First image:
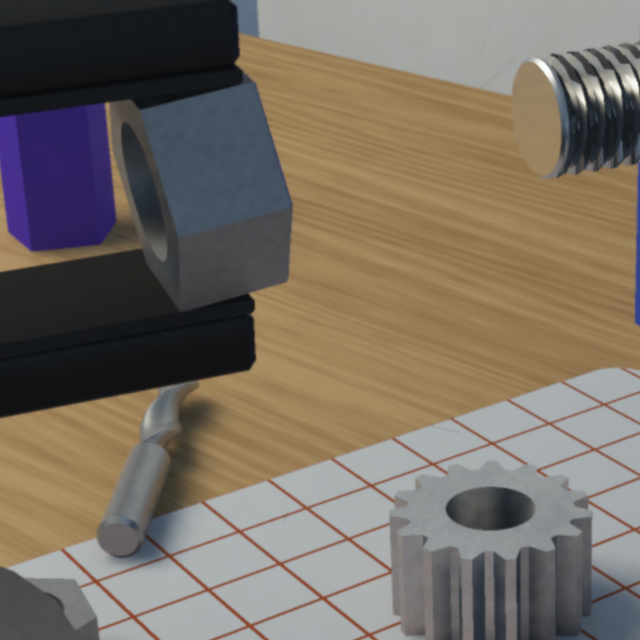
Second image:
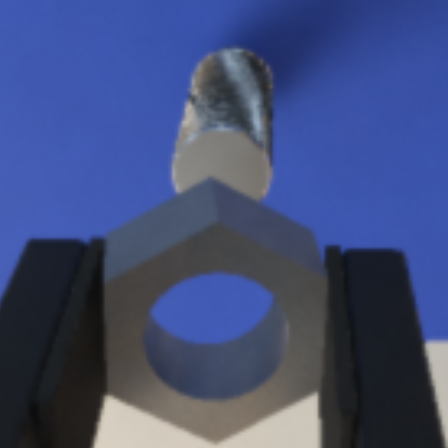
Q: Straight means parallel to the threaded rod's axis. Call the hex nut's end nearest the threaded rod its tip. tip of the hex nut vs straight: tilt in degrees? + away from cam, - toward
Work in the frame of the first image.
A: -2°
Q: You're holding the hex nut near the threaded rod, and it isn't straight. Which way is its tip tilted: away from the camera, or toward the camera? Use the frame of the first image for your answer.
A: toward
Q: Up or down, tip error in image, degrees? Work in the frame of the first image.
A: Up 6°
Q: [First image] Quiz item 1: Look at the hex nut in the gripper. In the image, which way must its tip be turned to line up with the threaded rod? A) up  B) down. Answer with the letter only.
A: B
